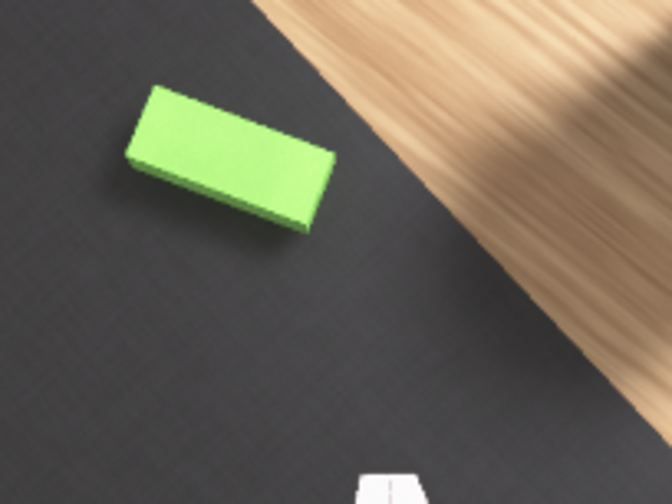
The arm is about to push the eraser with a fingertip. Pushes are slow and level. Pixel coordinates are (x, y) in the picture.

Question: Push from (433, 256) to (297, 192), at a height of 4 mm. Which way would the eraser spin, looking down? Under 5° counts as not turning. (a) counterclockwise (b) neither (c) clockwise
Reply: b

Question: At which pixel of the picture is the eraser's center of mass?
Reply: (231, 160)
